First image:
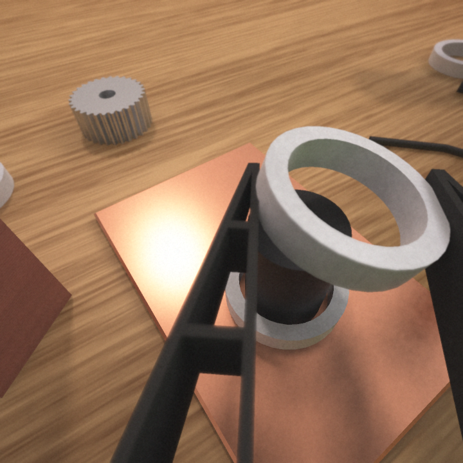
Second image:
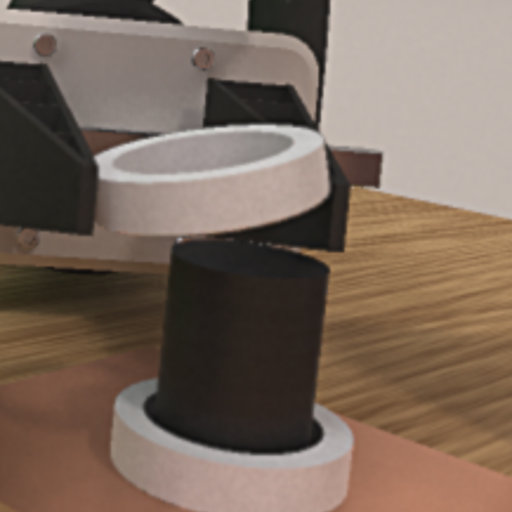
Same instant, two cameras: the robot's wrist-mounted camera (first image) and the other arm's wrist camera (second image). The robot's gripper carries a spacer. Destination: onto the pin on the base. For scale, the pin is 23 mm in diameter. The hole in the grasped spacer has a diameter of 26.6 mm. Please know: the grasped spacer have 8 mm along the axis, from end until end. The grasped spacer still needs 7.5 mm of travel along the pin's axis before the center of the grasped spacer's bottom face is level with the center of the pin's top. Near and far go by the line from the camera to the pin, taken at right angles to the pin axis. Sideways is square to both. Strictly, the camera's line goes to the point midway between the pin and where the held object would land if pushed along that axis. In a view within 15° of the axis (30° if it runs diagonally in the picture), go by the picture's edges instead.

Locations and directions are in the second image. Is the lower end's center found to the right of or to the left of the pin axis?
left
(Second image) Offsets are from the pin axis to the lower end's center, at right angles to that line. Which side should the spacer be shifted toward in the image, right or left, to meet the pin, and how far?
Right, 6.7 mm
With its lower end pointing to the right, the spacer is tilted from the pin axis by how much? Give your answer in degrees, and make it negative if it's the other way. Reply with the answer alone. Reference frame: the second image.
13
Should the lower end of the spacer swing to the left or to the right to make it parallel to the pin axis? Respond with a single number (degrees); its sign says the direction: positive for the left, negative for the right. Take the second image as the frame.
13
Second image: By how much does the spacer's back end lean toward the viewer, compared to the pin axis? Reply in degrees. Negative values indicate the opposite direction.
6
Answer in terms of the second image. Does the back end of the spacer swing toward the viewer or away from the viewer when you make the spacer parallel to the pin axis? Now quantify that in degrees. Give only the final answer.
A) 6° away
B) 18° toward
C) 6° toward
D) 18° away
A
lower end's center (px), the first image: [337, 212]
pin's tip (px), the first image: [298, 225]
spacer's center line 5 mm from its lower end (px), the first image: [350, 195]
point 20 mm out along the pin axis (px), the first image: [316, 153]
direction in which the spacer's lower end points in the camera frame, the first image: [-0.23, 0.60, 0.77]
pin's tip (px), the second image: [249, 257]
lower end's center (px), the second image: [208, 201]
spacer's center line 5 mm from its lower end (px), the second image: [204, 168]
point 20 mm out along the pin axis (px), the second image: [264, 122]
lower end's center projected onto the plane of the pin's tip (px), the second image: [203, 251]
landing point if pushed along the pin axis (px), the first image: [328, 235]
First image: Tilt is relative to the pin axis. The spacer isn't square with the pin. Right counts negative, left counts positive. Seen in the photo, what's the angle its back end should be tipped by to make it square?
13°
